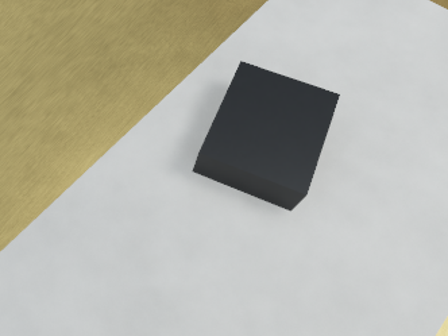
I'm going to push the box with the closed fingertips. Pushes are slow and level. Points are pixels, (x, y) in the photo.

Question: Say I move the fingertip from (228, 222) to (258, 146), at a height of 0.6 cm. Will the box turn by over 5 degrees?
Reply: No.
